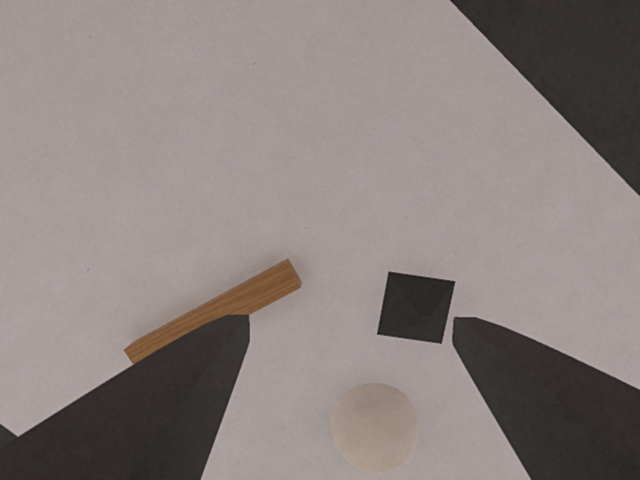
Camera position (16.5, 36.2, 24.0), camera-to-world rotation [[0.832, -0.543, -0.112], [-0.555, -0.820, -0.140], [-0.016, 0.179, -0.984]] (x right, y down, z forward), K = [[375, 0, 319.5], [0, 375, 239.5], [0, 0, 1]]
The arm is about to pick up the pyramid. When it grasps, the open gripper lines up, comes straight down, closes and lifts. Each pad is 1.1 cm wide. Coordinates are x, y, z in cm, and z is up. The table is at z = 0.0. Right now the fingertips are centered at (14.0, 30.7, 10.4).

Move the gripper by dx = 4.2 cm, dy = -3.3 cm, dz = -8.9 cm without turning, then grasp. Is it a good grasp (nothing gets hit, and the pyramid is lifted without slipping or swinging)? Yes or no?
No

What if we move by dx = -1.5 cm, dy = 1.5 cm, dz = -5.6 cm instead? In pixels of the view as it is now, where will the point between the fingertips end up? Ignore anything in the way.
(304, 278)

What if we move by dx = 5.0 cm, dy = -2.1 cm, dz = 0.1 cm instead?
(493, 304)

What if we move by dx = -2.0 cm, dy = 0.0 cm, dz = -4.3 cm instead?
(312, 313)

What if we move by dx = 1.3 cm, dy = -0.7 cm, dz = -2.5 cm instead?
(378, 302)

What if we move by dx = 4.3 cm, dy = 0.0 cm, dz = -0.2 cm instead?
(446, 267)

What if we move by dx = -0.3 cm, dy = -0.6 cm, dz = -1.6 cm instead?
(349, 328)

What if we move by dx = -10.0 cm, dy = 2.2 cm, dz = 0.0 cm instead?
(115, 411)
